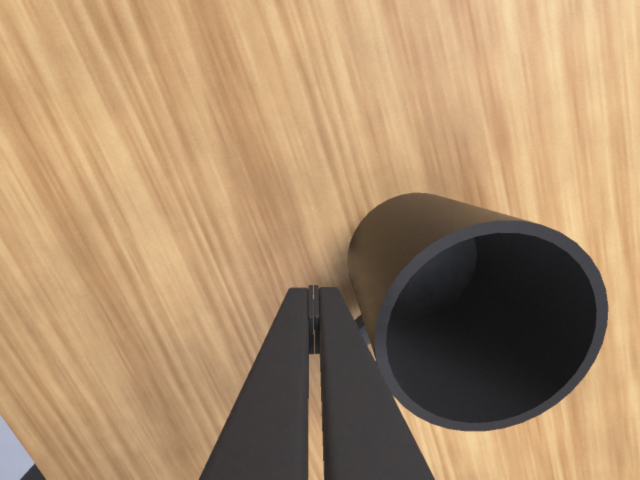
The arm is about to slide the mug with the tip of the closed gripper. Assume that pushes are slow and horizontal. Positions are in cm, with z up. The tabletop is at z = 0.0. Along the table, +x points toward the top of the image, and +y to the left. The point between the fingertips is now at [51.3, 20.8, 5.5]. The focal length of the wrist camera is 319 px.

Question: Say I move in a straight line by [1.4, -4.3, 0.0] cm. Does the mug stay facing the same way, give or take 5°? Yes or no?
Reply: No

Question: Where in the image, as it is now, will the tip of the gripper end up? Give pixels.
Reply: [436, 263]

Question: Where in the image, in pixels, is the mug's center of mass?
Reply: [425, 291]

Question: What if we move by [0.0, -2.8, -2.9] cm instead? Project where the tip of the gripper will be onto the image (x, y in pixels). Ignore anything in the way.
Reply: [375, 274]

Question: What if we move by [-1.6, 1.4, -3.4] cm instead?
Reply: [282, 303]
